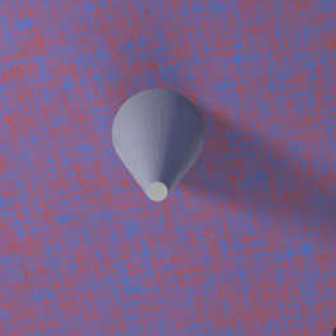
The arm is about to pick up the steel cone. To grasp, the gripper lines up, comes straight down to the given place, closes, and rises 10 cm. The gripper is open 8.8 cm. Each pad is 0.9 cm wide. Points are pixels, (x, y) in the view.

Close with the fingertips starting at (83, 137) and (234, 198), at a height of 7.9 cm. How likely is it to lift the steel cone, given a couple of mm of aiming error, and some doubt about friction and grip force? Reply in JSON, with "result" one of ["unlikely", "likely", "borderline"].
{"result": "borderline"}
